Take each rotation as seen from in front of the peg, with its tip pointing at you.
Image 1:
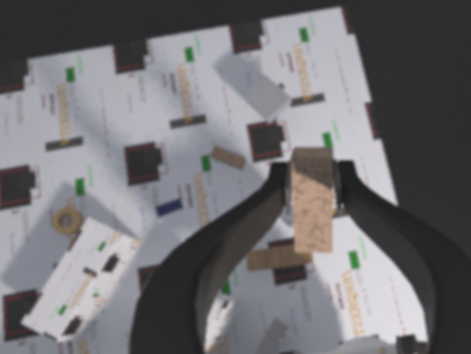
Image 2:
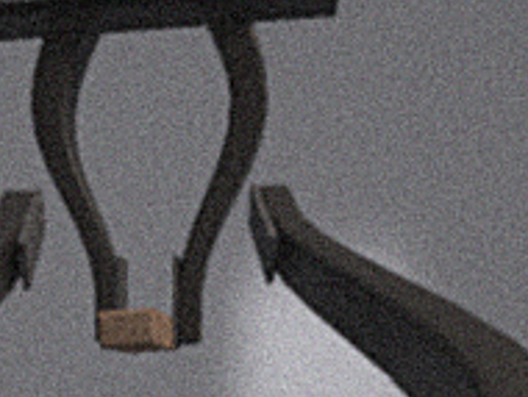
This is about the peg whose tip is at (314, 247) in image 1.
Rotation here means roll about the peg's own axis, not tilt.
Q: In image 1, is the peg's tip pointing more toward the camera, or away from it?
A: away
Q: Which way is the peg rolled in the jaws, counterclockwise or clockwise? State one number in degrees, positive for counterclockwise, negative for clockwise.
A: 4
